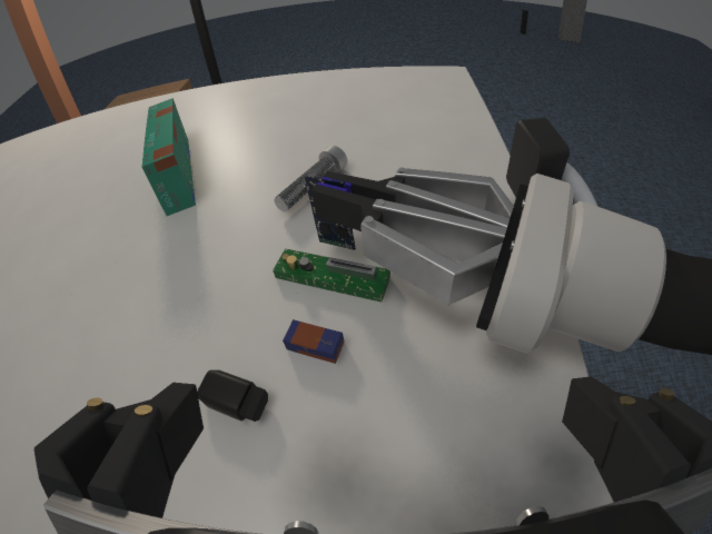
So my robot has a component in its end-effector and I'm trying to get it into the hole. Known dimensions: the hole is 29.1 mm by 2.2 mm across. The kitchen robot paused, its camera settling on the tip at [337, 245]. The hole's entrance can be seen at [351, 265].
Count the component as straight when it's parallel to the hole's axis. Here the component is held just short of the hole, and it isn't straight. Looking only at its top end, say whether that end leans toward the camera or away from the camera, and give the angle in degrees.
Away from the camera, 8°

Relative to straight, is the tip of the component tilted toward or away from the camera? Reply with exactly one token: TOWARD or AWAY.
TOWARD

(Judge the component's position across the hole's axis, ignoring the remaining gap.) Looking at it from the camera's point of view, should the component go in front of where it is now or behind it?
front

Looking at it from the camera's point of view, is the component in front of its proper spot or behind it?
behind

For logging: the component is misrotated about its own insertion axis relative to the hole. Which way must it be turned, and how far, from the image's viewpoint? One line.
counterclockwise 8 degrees

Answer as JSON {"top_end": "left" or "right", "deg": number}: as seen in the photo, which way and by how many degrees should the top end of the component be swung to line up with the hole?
{"top_end": "right", "deg": 2}

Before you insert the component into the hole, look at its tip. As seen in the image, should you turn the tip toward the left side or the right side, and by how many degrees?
The left side, 2 degrees

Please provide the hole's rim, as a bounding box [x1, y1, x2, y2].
[330, 259, 372, 270]

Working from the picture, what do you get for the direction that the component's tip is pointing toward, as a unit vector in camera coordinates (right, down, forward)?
[0.13, 0.73, 0.67]

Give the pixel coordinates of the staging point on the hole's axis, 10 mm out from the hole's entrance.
[349, 255]

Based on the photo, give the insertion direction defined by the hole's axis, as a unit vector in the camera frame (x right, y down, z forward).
[0.08, 0.64, 0.76]

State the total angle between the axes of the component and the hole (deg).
8°
